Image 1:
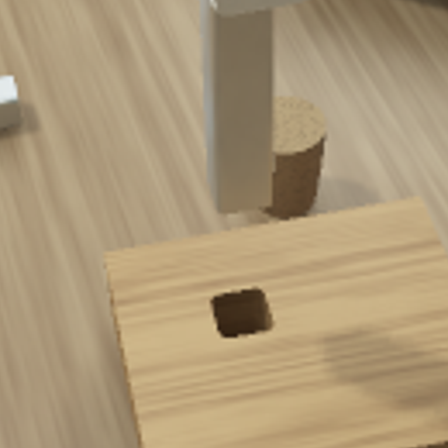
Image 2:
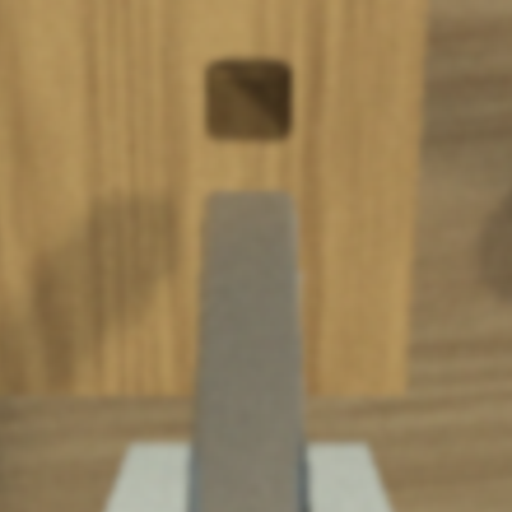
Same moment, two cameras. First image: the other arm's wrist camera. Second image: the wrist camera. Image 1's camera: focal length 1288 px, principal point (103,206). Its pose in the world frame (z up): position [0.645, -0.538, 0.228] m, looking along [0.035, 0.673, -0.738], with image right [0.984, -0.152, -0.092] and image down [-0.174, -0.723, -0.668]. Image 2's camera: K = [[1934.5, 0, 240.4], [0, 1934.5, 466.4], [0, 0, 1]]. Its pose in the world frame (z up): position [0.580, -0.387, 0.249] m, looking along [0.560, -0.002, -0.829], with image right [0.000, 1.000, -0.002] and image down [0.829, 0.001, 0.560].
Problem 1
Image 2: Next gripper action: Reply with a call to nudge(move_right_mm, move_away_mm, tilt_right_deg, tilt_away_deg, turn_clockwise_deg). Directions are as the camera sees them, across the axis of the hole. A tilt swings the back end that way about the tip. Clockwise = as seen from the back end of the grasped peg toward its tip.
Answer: nudge(0.0, -0.1, 0, 0, 0)
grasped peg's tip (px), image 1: (239,190)
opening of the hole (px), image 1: (241,312)
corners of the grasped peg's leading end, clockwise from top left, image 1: (205,174), (261,164), (274,206), (217,216)
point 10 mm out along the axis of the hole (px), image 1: (241,281)
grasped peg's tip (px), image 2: (249,233)
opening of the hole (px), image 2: (248,101)
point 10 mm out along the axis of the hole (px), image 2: (248,134)
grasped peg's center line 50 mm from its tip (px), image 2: (248,494)
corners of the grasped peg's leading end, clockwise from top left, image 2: (201,191), (296,191), (295,274), (202,274)
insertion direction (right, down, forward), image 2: [0.00, -0.56, 0.83]
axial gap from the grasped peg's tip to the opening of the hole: 35.8 mm
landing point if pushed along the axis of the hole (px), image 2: (248,101)
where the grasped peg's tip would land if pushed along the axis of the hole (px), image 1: (242,312)
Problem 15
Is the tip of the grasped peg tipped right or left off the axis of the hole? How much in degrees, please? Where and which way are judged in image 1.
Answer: 0°
